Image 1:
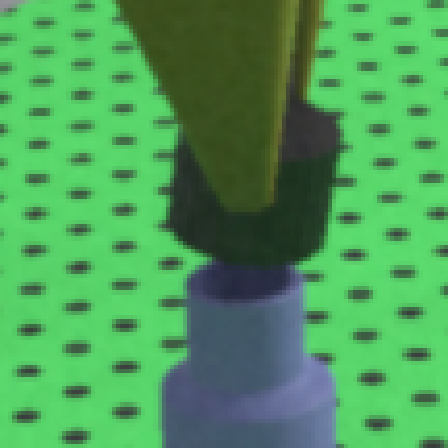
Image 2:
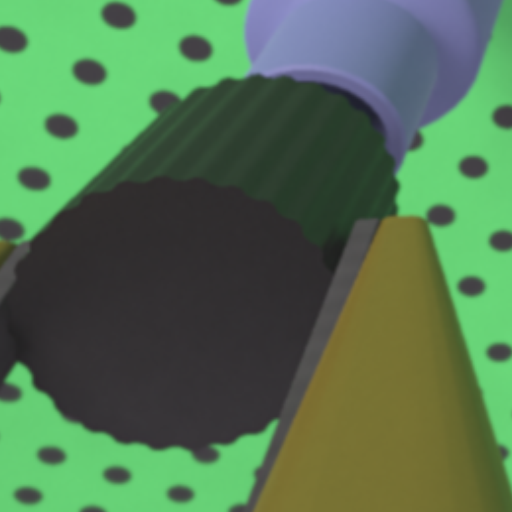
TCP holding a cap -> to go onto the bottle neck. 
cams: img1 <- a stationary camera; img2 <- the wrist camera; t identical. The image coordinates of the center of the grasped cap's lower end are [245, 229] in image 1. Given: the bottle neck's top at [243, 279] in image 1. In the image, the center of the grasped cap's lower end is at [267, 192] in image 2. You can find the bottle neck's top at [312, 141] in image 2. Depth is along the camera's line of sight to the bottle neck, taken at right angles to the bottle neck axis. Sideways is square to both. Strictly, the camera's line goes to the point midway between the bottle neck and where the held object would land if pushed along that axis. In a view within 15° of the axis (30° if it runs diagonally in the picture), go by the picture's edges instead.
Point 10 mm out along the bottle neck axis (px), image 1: [242, 223]
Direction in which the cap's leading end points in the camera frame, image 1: [-0.12, 0.79, 0.60]
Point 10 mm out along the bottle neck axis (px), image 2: [278, 205]
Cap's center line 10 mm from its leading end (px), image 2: [225, 251]
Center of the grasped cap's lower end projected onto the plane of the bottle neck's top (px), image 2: [295, 141]
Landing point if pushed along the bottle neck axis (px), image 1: [247, 275]

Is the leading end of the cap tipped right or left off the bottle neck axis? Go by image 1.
Left

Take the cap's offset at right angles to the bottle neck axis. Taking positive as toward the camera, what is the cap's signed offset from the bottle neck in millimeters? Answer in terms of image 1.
-1.7 mm

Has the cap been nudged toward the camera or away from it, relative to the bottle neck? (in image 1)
Away from it

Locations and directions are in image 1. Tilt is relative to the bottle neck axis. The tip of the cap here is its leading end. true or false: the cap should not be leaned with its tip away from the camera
true

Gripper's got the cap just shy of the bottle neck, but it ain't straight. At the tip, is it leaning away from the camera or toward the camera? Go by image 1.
Away
